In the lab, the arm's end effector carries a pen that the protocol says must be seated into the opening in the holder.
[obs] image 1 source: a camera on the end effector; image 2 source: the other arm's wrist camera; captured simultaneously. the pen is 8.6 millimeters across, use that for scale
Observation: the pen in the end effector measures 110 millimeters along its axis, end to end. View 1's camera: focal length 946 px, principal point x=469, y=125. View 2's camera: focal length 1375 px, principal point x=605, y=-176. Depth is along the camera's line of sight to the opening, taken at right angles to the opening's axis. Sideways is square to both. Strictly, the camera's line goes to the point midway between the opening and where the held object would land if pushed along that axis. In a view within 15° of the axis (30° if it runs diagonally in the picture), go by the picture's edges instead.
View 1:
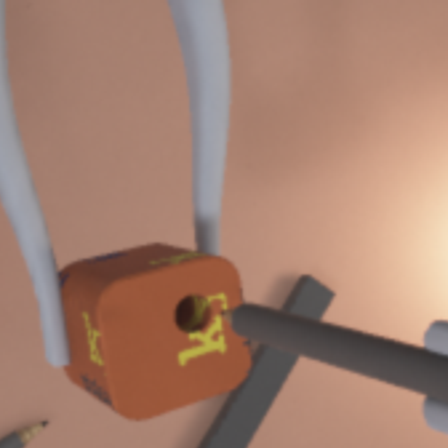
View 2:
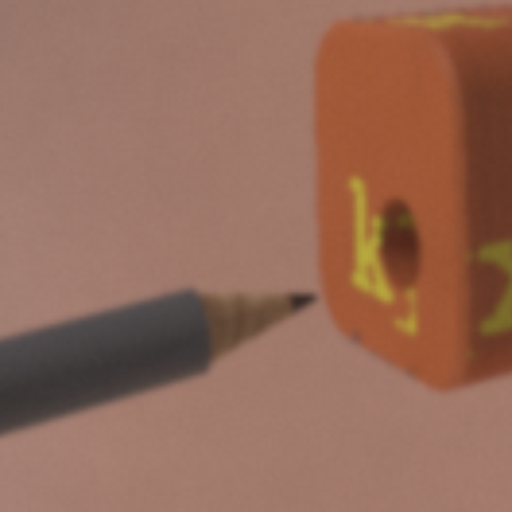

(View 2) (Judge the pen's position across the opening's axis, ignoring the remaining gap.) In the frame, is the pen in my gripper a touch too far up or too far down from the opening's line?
down

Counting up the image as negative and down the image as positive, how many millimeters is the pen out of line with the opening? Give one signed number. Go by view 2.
+3.7 mm

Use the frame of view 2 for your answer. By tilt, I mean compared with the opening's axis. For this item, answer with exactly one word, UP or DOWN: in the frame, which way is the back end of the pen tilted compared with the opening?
DOWN

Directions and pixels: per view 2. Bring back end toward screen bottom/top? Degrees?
Toward screen top, 3°

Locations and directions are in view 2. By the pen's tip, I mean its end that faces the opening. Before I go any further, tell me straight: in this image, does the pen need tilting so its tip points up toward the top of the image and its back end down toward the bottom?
No
